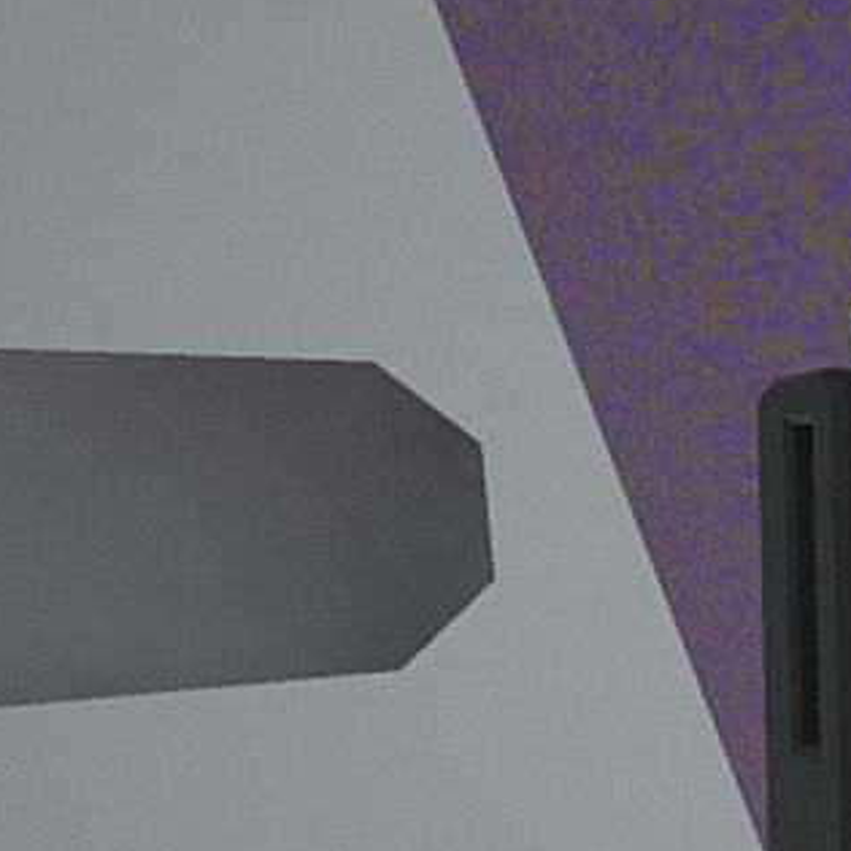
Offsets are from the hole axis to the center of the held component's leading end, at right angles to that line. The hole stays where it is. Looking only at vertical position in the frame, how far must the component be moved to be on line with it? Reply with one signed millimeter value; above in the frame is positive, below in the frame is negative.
-8 mm
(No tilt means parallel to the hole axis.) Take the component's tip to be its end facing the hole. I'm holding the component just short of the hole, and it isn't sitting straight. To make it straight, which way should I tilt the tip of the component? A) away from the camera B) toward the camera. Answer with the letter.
B
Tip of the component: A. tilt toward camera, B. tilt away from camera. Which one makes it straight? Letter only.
A
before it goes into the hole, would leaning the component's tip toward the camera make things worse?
no
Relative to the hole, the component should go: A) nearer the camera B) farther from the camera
A
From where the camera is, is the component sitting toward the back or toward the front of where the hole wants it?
back
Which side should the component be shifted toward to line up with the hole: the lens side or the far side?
the lens side
